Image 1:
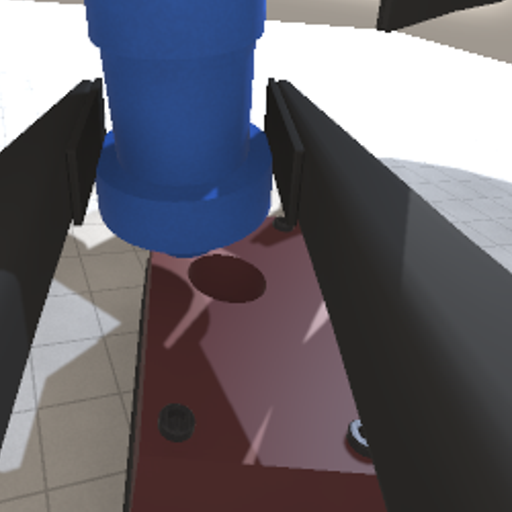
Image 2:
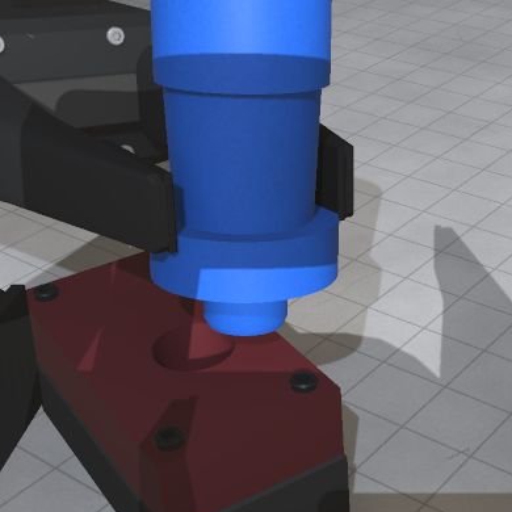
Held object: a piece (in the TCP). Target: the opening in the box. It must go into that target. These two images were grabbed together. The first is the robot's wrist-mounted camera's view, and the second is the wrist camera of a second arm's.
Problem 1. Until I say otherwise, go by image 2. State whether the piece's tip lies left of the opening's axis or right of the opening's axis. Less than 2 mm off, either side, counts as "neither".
right
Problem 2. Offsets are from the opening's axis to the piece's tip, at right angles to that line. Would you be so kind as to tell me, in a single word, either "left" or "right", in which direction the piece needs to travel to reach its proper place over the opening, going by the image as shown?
left
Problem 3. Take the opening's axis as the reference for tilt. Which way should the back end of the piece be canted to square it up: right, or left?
It should be canted left.
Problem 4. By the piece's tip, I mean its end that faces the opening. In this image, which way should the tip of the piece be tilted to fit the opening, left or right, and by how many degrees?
Right, 6 degrees
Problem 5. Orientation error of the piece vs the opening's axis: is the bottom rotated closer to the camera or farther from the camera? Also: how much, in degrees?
closer, 12°
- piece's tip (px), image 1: (186, 234)
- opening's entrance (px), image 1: (226, 277)
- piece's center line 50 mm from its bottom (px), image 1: (177, 34)
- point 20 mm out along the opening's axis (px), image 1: (240, 199)
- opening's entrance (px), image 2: (193, 346)
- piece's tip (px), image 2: (245, 322)
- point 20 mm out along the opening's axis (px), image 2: (182, 267)
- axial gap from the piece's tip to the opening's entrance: 5.9 mm
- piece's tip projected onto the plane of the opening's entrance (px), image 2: (248, 344)
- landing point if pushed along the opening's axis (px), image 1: (183, 256)
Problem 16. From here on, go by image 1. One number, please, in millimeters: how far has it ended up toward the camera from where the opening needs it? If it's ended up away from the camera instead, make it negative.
-5.0 mm
